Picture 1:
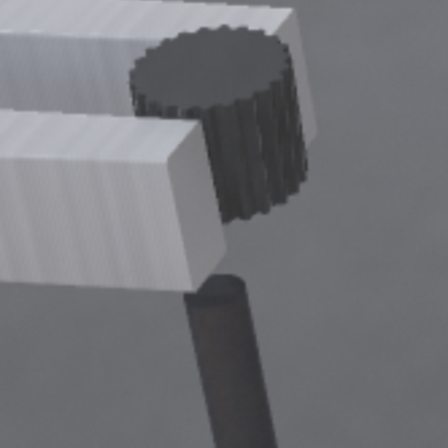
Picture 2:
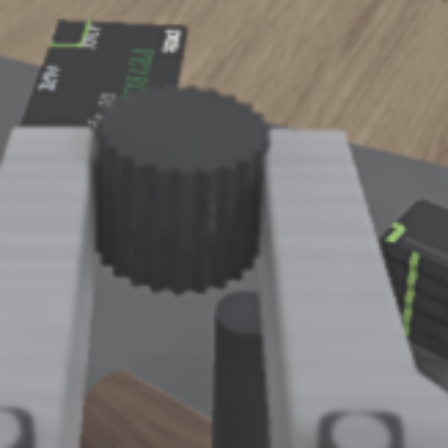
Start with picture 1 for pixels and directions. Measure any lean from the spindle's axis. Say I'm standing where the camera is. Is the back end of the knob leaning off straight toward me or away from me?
Toward
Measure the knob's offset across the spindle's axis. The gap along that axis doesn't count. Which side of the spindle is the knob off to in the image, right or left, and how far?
Right, 4 mm
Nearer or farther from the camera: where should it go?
nearer
